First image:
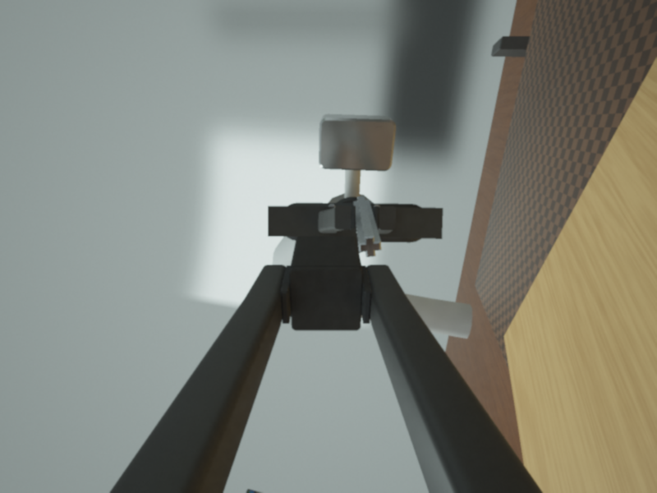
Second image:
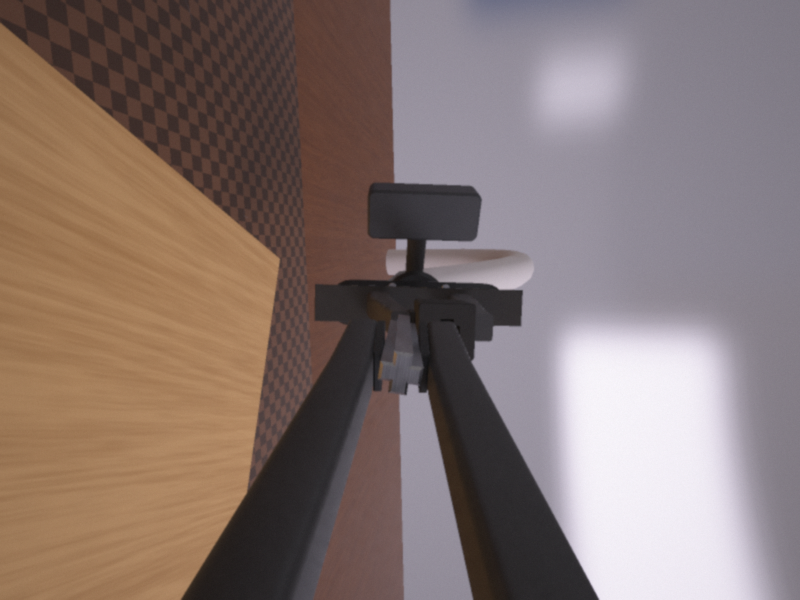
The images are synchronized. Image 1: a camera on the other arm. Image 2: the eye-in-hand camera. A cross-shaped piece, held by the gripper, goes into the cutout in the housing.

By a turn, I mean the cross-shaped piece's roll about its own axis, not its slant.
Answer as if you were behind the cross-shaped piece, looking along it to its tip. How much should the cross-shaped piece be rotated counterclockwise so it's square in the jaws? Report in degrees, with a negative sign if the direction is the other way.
7.3

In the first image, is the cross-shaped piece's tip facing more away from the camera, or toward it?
toward

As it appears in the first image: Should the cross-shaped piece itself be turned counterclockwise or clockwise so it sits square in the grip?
clockwise

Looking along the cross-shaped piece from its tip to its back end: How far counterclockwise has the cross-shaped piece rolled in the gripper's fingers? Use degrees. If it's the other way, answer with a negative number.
7.3
